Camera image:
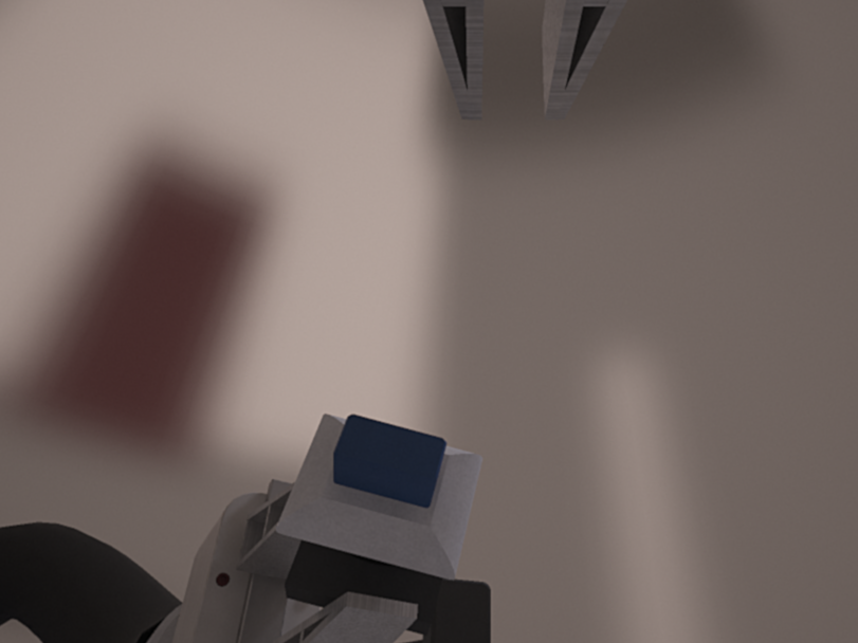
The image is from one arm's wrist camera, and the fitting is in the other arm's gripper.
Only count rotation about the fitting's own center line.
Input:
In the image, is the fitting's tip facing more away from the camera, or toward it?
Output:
toward

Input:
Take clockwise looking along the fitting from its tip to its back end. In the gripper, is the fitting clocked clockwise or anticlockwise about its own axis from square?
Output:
clockwise

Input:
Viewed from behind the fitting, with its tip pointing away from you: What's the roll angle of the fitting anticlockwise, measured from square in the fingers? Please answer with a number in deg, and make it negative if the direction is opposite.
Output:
11
